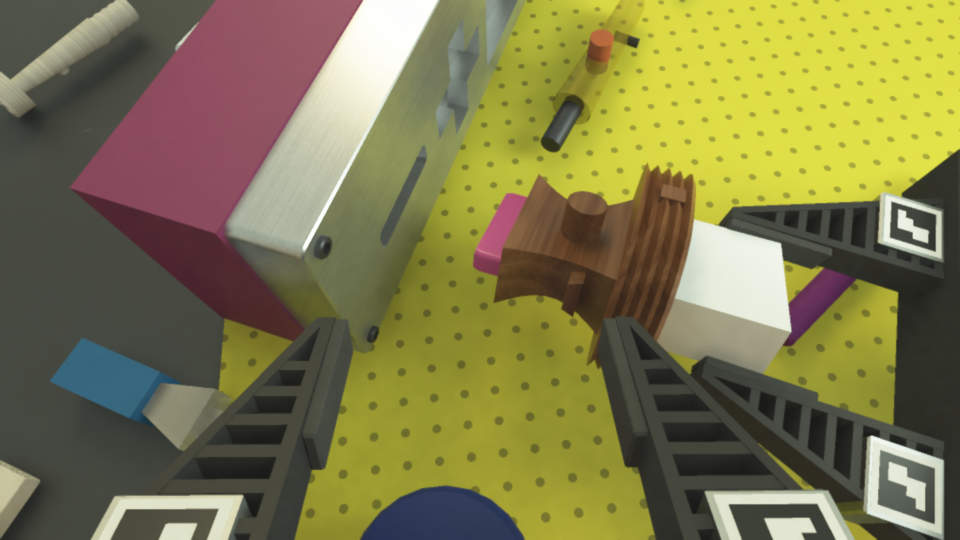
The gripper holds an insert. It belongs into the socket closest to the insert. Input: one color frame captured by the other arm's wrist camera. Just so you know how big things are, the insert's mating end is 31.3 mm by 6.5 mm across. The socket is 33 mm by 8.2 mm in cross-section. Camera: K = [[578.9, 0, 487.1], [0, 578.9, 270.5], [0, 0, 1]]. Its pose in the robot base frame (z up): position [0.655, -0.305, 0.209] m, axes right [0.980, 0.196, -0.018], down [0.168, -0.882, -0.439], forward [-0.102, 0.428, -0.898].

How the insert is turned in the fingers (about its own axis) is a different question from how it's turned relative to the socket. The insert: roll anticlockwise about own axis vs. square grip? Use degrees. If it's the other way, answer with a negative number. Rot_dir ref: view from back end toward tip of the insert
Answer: -23

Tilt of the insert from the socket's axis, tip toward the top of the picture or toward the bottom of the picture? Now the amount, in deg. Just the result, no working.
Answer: 0°

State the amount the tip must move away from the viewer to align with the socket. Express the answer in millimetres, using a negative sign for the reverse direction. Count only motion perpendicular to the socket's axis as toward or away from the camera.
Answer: 1.2

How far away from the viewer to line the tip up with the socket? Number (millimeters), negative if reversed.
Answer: 1.2

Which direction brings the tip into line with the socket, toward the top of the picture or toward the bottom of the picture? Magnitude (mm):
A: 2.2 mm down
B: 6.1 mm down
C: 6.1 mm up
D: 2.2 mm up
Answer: D

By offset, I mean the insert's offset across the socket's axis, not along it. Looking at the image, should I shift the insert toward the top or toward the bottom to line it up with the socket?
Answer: Shift it toward the top of the image.

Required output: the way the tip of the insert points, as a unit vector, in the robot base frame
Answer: [-0.99, 0.13, 0.00]

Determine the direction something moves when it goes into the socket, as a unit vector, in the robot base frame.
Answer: [-0.99, 0.13, 0.00]

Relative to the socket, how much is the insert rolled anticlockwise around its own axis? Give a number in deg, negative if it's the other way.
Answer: -23

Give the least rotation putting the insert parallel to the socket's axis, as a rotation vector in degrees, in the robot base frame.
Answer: [0, 0, 0]

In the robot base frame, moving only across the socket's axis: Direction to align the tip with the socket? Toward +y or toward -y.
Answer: +y
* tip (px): (490, 228)
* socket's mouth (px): (404, 195)
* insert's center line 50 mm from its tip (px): (672, 279)
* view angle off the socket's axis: 71°
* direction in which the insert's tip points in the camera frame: [-0.95, -0.28, 0.16]
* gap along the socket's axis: 26.6 mm
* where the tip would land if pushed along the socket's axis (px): (401, 202)
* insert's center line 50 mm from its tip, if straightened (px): (672, 279)
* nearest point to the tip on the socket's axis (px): (493, 220)
